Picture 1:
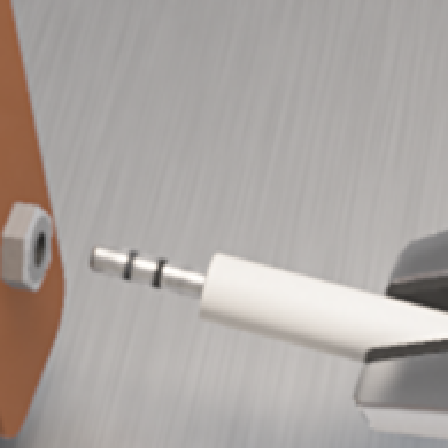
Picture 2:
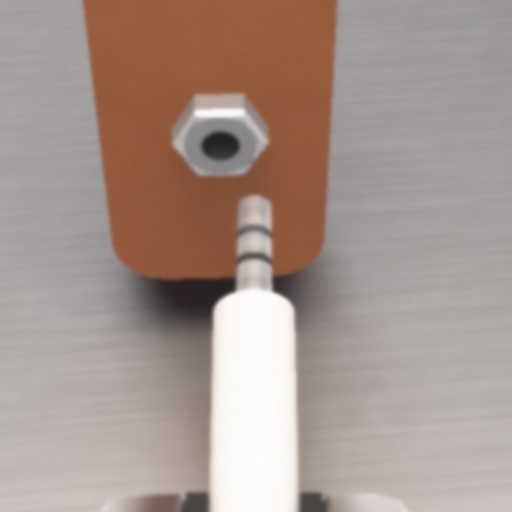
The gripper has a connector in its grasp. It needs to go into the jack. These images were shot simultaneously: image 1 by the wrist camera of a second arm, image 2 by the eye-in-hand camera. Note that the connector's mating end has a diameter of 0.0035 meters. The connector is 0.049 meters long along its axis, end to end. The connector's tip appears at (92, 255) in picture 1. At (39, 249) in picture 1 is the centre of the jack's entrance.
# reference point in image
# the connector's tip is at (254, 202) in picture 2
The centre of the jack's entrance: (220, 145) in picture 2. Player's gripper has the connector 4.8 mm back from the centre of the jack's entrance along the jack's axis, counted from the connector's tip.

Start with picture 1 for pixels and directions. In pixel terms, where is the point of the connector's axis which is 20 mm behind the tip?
(259, 299)
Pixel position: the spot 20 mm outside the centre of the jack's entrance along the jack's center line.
(209, 272)
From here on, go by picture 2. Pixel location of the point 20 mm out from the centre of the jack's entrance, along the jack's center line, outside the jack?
(223, 282)
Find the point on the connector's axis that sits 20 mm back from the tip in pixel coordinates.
(254, 366)
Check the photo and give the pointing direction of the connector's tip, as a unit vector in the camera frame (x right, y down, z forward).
[0.00, -0.81, 0.59]
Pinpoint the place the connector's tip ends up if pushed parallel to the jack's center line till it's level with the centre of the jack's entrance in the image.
(252, 172)
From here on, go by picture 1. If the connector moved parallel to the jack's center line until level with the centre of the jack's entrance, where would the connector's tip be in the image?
(52, 250)
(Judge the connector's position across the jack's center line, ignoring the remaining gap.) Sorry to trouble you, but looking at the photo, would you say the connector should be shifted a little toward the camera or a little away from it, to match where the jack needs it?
toward
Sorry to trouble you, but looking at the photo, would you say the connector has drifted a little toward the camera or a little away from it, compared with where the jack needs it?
away
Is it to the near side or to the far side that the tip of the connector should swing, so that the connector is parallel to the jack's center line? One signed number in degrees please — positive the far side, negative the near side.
5.4
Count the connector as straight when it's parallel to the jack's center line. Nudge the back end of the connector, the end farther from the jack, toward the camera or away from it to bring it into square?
Toward the camera
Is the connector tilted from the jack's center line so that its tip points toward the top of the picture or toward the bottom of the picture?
Up
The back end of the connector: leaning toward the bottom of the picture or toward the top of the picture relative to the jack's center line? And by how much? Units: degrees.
Down, 7.1°
